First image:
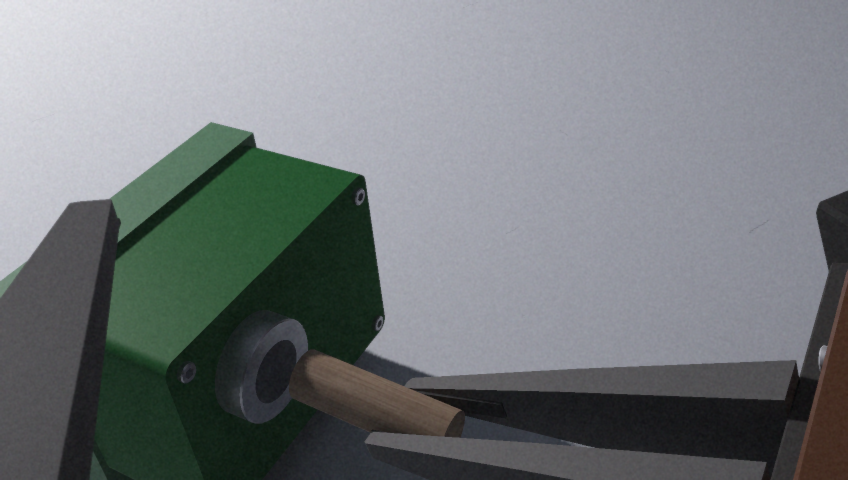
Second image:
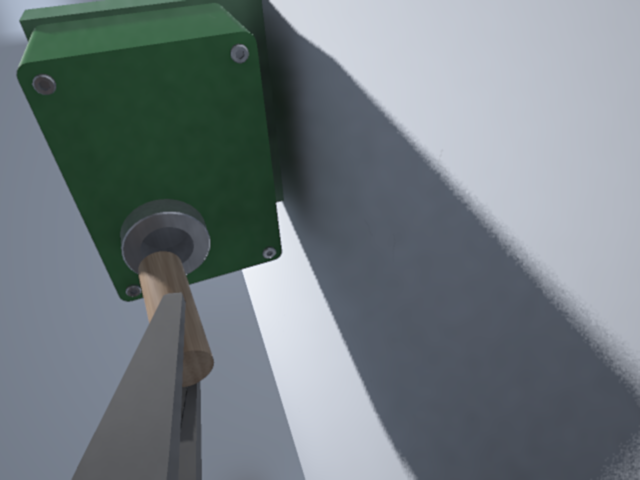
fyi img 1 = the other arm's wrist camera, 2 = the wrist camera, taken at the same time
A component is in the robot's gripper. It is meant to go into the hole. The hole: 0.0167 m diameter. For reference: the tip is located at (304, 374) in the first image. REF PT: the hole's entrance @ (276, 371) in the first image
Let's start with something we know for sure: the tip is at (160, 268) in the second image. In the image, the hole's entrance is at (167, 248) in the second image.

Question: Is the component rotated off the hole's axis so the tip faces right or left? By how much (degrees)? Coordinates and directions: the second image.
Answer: Left, 3 degrees
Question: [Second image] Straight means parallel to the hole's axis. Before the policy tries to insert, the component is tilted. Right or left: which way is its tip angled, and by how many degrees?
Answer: Left, 3 degrees
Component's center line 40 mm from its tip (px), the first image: (449, 435)
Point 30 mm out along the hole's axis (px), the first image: (377, 411)
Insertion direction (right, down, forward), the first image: [-0.87, -0.25, 0.42]
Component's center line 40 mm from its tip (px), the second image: (187, 366)
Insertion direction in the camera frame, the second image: [-0.37, -0.58, 0.73]
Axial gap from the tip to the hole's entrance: 9 mm
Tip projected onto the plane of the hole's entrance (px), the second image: (157, 250)
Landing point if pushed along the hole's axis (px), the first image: (274, 362)
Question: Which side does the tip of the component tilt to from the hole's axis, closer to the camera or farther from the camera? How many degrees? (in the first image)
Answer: Closer, 3 degrees
